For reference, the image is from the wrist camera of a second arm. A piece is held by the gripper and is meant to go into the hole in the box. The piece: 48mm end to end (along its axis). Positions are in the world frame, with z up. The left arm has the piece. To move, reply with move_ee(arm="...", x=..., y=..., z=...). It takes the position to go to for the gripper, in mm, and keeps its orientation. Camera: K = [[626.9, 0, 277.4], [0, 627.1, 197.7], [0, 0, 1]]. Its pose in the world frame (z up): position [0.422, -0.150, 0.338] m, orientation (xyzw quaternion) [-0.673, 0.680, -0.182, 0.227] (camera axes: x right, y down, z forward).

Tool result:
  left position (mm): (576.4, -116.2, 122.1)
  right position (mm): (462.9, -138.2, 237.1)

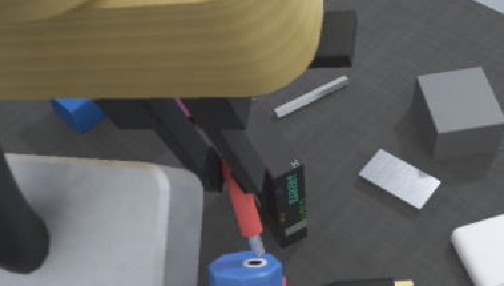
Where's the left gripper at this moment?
(576.4, -116.2, 122.1)
